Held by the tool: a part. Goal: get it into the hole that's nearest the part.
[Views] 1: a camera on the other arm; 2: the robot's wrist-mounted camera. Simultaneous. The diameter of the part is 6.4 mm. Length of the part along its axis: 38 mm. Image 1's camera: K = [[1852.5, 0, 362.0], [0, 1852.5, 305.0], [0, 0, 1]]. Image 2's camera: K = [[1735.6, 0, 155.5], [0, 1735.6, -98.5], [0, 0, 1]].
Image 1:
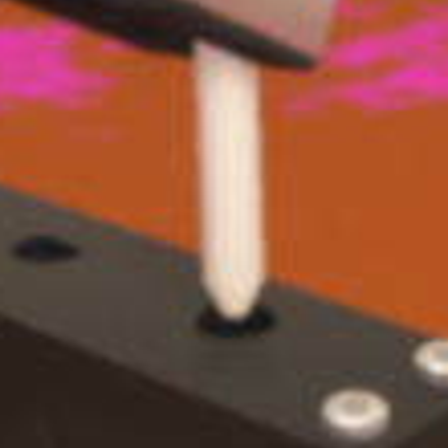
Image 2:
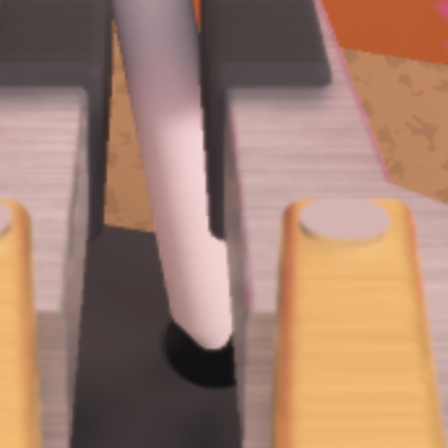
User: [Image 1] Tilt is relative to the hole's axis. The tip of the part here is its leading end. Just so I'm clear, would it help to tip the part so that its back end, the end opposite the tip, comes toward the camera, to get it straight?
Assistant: Yes
